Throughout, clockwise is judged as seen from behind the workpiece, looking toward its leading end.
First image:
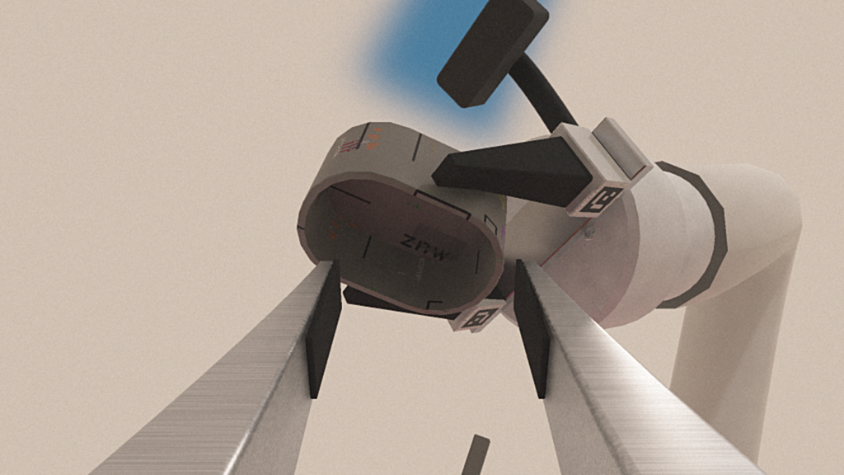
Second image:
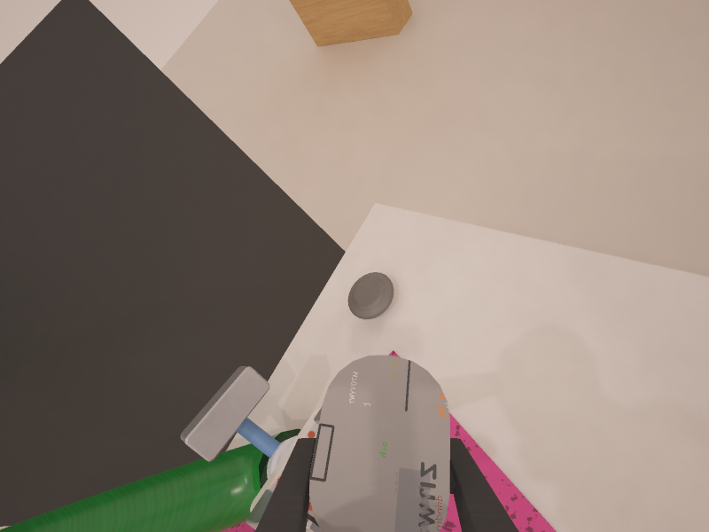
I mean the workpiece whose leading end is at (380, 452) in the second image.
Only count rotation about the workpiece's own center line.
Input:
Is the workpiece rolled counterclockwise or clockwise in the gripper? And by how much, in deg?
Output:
clockwise, 8.1°

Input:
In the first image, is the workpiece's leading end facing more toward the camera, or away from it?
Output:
toward
